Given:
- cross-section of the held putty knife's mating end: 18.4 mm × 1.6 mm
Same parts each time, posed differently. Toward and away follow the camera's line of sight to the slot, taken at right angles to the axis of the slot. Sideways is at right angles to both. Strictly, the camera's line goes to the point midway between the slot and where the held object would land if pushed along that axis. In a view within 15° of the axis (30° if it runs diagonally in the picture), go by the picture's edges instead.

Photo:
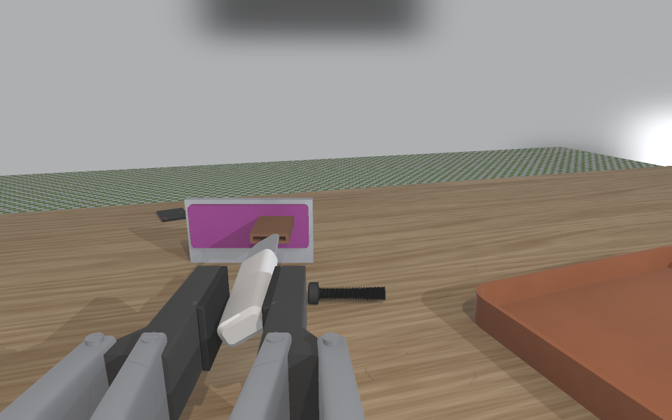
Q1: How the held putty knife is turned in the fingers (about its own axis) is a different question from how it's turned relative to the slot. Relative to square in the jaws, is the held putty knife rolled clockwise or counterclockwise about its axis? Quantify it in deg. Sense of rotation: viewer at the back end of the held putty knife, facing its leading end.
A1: 29.5° counterclockwise

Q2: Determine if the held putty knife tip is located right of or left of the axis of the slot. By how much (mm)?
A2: 2.0 mm left

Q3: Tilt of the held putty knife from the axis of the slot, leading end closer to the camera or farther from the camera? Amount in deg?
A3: 6.0° farther

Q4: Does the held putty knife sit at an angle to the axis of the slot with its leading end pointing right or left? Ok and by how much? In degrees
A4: 2.8° left

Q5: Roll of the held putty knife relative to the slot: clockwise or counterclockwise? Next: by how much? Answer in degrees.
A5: 29.3° counterclockwise
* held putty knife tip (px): [265, 239]
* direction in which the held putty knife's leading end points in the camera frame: [-0.09, -0.21, 0.97]

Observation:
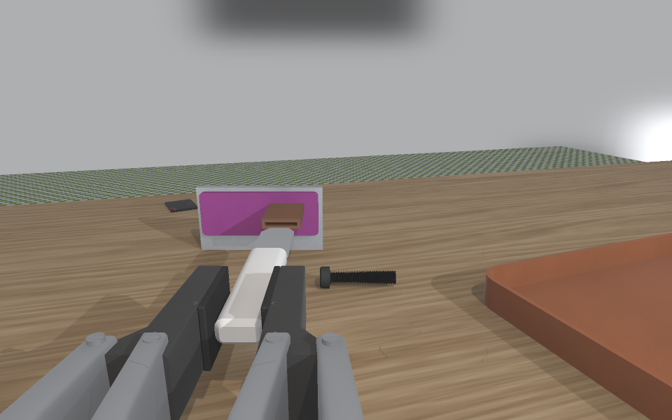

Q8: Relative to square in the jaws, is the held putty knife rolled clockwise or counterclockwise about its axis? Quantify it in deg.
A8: 0.0°

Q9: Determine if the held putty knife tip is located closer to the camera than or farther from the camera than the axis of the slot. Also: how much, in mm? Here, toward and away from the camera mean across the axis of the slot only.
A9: 0.0 mm

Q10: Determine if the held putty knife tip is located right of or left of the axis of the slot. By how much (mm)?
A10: 0.0 mm

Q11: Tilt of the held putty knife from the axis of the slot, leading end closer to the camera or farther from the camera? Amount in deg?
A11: 0.0°

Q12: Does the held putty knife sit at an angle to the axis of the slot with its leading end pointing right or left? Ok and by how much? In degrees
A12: 0.0°

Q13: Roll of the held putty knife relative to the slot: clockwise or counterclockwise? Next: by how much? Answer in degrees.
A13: 0.0°
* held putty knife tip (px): [279, 228]
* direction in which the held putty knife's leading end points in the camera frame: [0.00, -0.29, 0.96]

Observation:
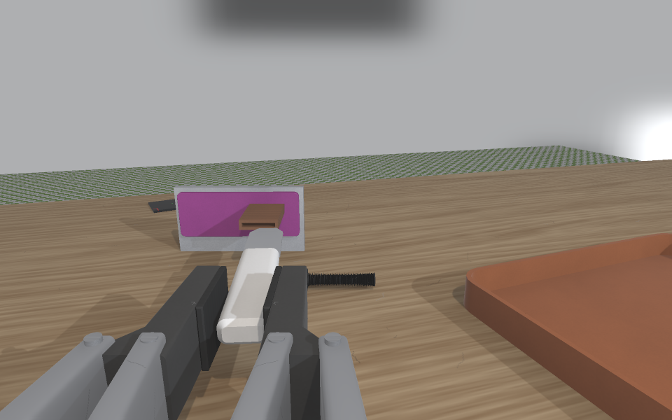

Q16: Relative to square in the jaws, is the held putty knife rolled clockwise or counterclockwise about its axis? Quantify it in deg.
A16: 0.0°

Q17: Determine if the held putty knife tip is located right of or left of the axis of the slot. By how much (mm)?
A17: 5.7 mm right

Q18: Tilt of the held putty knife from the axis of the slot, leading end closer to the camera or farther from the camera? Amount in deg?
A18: 2.0° farther

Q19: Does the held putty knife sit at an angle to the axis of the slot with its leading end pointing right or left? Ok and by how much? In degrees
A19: 3.4° left

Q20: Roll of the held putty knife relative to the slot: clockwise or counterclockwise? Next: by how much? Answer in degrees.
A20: 0.0°
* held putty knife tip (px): [267, 228]
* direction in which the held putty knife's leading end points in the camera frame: [-0.07, -0.28, 0.96]

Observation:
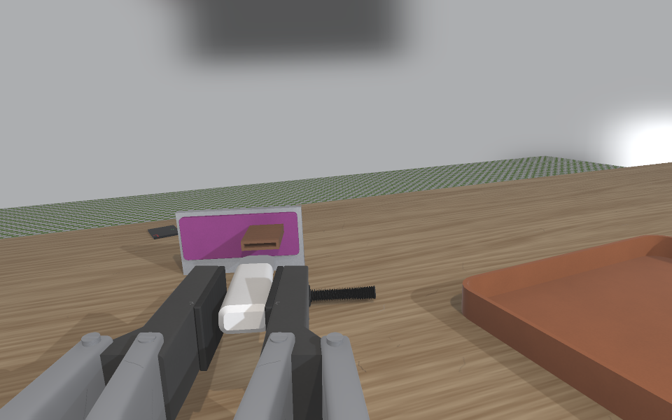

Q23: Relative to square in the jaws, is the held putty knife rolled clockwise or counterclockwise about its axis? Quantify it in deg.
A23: 0.8° counterclockwise

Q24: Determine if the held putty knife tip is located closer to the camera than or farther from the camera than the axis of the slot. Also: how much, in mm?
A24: 3.2 mm farther

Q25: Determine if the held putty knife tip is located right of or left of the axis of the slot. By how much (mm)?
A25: 1.4 mm right

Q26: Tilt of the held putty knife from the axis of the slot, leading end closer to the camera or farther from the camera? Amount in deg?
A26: 10.3° farther

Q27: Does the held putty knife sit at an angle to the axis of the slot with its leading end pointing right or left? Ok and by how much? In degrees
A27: 2.0° left

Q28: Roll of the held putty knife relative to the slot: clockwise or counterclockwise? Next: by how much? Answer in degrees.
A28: 2.3° clockwise
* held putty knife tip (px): [258, 256]
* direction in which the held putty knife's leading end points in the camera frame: [-0.13, -0.09, 0.99]

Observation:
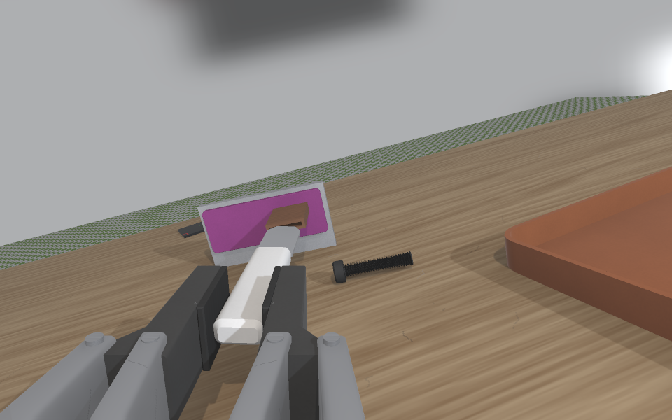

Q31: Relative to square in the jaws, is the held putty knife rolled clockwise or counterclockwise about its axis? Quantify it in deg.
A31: 0.0°

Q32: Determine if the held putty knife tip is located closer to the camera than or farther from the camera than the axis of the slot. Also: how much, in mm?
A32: 0.1 mm closer

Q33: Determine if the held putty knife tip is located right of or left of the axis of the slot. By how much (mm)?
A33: 0.3 mm right

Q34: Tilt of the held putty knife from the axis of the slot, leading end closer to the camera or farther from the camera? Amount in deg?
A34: 1.4° closer

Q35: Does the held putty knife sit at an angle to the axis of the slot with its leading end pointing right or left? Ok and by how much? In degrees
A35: 2.0° right

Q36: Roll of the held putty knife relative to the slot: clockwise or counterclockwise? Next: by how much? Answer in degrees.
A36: 11.7° clockwise
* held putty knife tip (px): [286, 226]
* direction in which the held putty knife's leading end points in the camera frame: [0.04, -0.30, 0.95]

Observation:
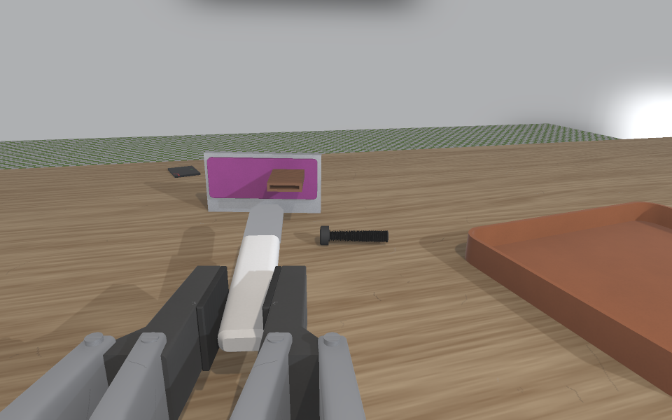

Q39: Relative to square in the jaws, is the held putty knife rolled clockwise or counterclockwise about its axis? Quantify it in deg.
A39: 0.3° clockwise

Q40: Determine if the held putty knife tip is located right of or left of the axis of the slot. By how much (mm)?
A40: 6.0 mm left

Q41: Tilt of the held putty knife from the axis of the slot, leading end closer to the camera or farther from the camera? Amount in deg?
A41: 5.2° closer

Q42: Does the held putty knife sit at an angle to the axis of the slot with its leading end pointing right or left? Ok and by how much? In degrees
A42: 4.3° left

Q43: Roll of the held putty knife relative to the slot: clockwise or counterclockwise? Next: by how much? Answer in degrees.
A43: 1.3° counterclockwise
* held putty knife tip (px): [268, 205]
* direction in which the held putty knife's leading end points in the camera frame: [-0.06, -0.44, 0.89]

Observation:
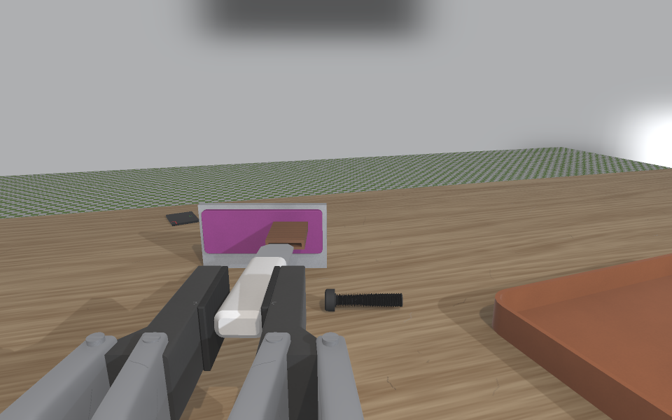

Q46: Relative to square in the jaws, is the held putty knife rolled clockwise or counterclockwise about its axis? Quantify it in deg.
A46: 0.4° clockwise

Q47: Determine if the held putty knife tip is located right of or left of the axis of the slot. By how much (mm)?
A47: 3.4 mm left

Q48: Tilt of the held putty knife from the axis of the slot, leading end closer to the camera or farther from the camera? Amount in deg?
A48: 6.4° farther

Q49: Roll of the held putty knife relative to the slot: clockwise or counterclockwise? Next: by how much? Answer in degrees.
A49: 0.4° clockwise
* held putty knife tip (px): [279, 244]
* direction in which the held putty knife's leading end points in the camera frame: [-0.01, -0.17, 0.98]
